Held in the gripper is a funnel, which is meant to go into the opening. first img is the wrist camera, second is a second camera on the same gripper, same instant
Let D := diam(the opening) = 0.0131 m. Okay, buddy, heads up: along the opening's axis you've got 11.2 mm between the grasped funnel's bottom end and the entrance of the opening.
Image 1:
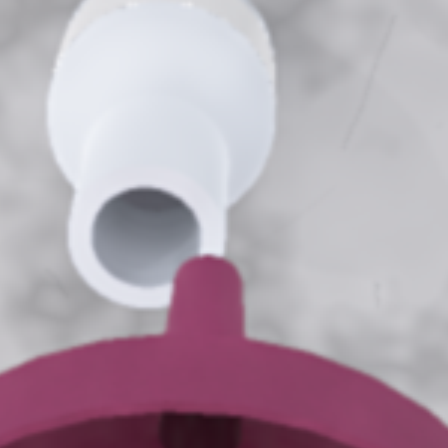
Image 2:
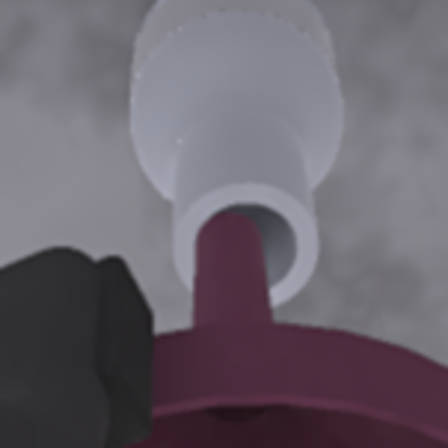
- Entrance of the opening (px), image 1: x=146, y=237
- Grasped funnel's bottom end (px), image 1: x=207, y=286
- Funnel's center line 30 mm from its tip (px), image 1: x=200, y=422
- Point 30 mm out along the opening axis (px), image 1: x=130, y=360
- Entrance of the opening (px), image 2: x=245, y=249
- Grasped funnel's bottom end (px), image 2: x=228, y=242
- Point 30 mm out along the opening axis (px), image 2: x=254, y=379
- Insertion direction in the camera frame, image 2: [0.00, -0.58, 0.81]
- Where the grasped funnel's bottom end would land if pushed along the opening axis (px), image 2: x=226, y=198
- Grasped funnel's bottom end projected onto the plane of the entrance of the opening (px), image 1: x=210, y=243

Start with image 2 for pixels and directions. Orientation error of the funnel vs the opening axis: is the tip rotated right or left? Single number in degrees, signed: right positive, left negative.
0

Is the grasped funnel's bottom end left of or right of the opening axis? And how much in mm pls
Left, 2 mm

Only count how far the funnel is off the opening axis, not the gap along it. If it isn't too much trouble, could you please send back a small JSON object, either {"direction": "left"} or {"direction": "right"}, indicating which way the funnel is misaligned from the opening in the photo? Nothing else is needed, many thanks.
{"direction": "left"}

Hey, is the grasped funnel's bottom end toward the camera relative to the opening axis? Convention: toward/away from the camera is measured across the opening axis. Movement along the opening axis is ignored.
Yes

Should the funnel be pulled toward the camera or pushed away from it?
pushed

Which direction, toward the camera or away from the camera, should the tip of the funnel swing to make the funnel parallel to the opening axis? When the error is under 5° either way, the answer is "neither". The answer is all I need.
neither
